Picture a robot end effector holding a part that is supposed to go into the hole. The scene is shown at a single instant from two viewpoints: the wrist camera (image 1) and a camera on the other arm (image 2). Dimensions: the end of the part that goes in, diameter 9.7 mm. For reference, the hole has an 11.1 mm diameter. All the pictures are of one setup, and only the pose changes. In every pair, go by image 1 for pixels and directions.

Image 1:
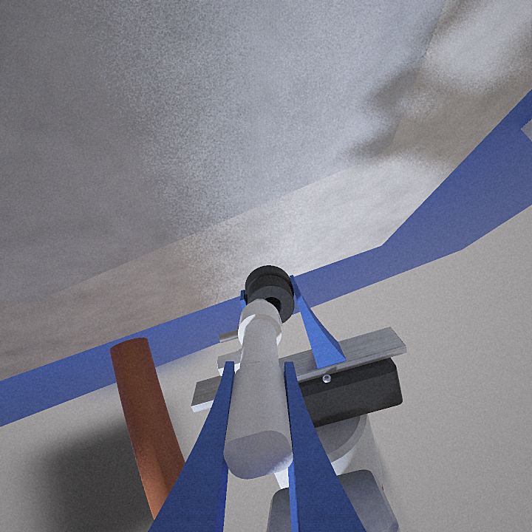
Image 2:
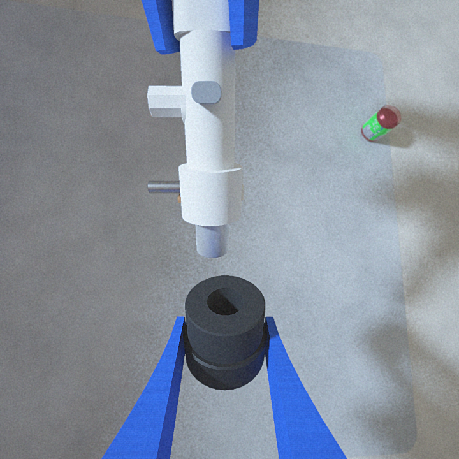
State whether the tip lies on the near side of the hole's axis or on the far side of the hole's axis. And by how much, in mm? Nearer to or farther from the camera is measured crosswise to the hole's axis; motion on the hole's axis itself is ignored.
7 mm to the near side

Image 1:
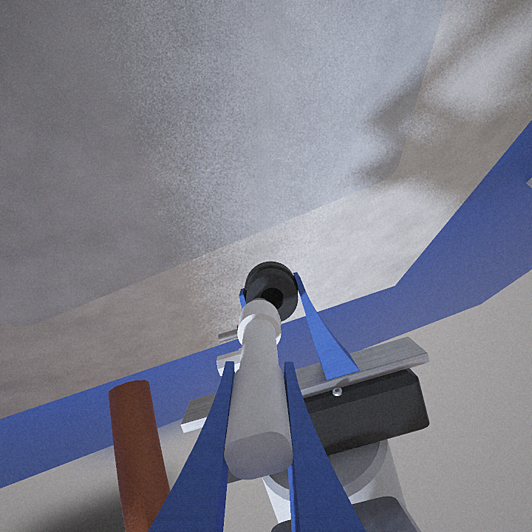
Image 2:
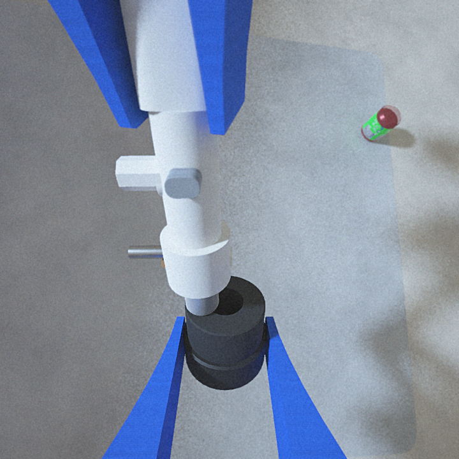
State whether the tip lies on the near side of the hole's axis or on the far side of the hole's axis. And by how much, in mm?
3 mm to the far side

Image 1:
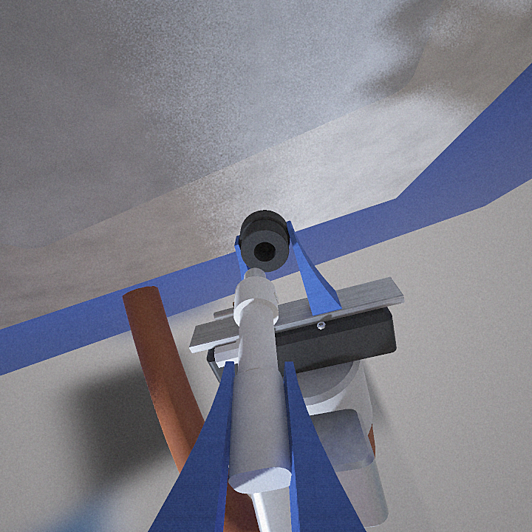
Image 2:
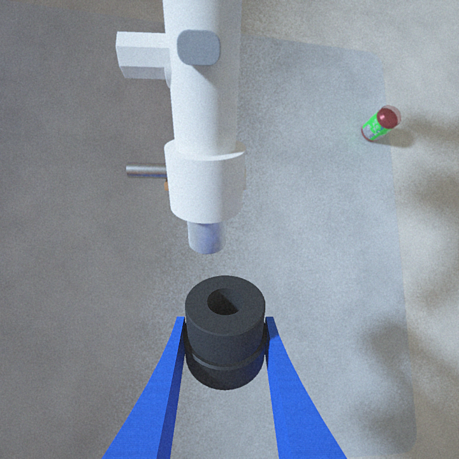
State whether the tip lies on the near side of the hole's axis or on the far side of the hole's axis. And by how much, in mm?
1 mm to the far side

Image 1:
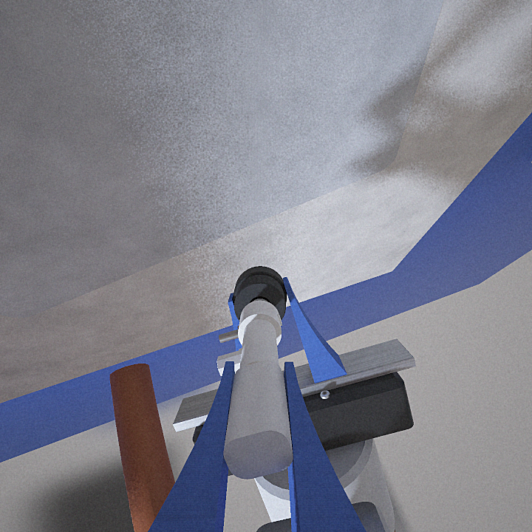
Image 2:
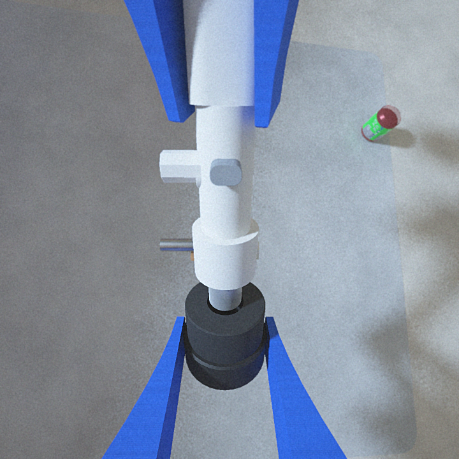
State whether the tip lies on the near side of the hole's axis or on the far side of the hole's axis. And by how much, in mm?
0 mm

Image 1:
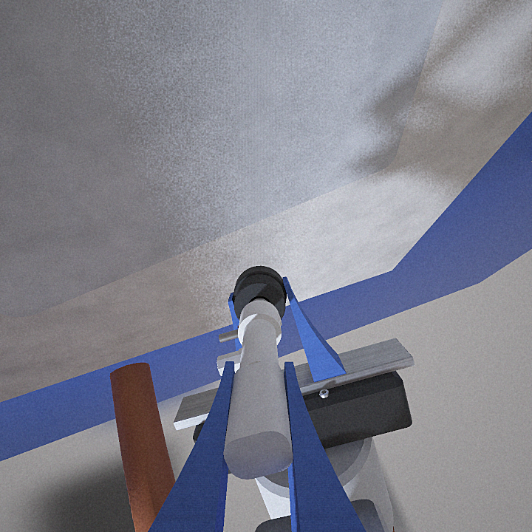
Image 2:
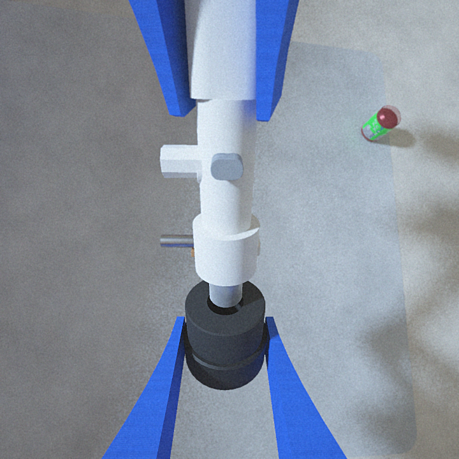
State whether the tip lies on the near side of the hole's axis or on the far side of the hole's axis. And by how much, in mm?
0 mm
